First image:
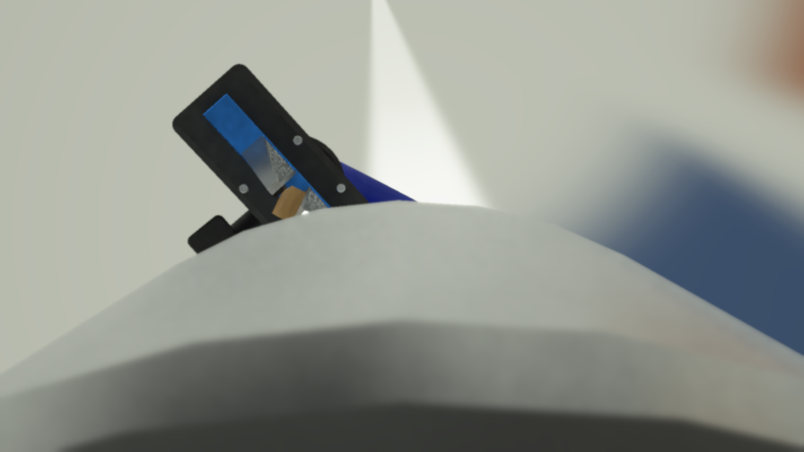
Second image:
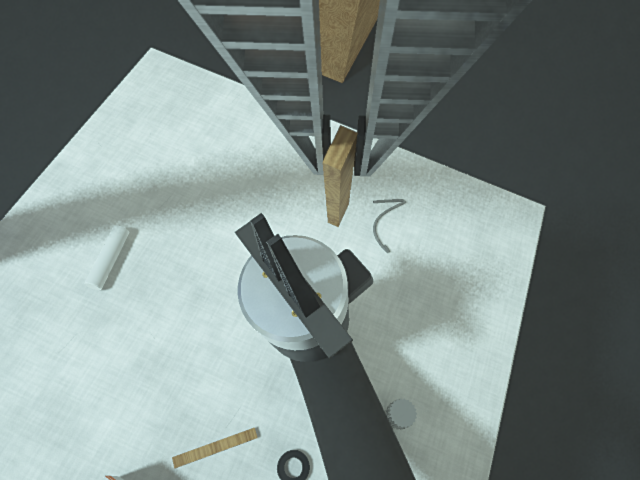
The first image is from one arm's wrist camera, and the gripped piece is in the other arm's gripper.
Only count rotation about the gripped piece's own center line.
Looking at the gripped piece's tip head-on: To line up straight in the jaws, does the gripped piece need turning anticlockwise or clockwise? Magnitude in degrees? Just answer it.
Clockwise, 22°

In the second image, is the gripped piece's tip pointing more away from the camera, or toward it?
Away
